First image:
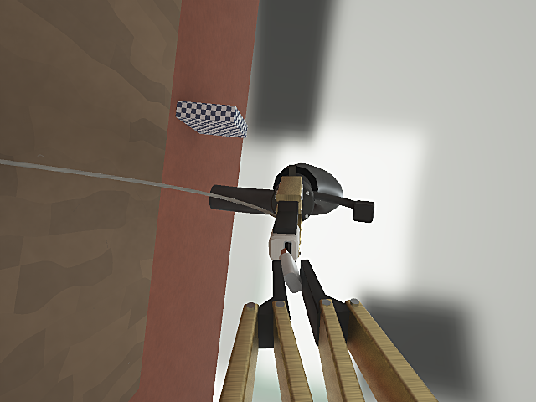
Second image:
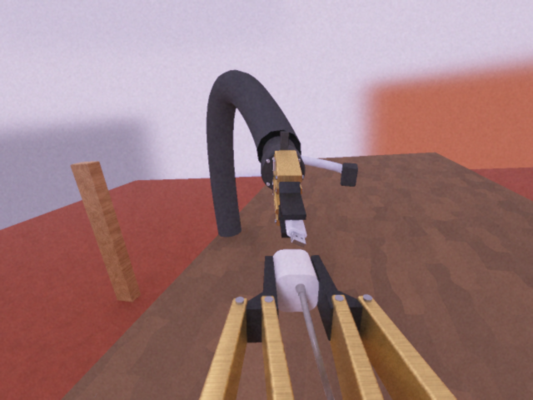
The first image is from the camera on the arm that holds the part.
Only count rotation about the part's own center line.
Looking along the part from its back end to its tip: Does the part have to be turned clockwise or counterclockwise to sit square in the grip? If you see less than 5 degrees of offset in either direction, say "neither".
clockwise
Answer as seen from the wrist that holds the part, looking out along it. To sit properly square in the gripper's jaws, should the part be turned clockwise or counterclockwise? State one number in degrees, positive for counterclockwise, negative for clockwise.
-27.6
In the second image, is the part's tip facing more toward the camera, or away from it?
toward
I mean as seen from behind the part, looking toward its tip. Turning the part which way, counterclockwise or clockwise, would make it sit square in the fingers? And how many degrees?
clockwise, 27.6 degrees
